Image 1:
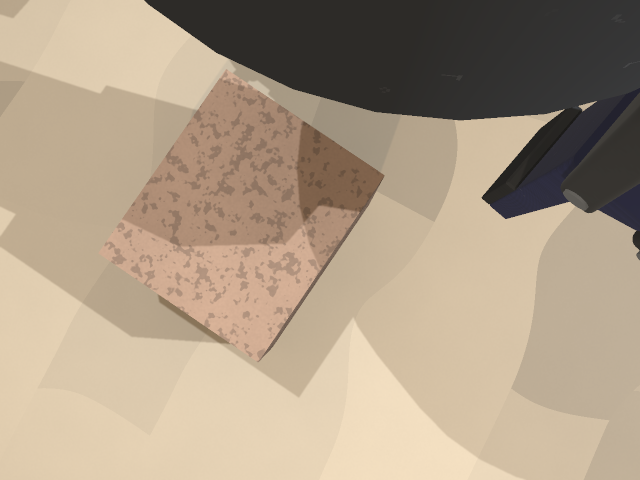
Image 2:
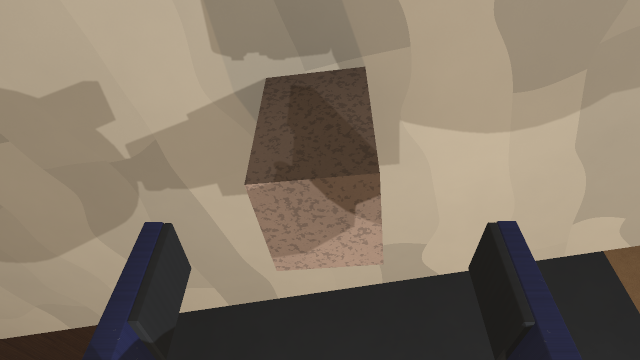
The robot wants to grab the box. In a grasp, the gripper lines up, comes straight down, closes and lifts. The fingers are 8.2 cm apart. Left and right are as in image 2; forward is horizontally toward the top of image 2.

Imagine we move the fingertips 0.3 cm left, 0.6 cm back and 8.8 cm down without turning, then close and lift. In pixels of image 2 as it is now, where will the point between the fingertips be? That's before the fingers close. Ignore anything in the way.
[320, 92]

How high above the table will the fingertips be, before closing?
3.7 cm

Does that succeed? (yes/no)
no

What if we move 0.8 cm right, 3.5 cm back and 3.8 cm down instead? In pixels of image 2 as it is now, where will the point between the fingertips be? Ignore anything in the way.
[347, 221]

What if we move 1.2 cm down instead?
[328, 213]
